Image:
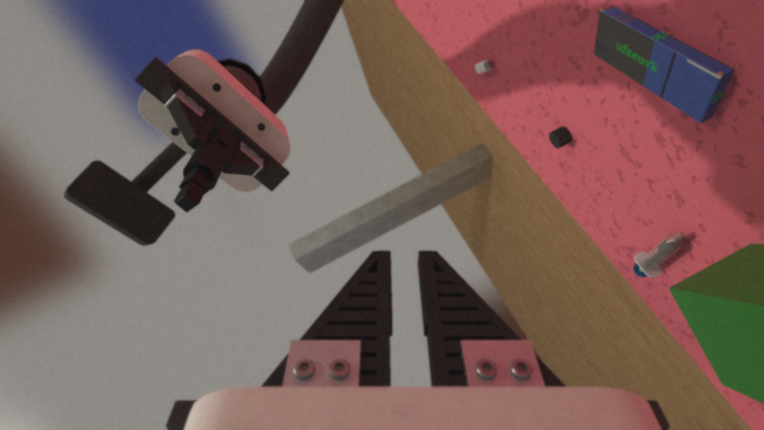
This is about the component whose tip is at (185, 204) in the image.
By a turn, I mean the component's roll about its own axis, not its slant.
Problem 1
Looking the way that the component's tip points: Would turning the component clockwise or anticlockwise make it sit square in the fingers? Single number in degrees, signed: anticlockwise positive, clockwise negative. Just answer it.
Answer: -7
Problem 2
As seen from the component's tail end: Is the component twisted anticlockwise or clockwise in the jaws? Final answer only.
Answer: anticlockwise
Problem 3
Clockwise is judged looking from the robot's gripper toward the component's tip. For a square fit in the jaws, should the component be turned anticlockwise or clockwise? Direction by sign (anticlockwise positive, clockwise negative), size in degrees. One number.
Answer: -7
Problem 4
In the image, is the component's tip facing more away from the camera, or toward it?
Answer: toward
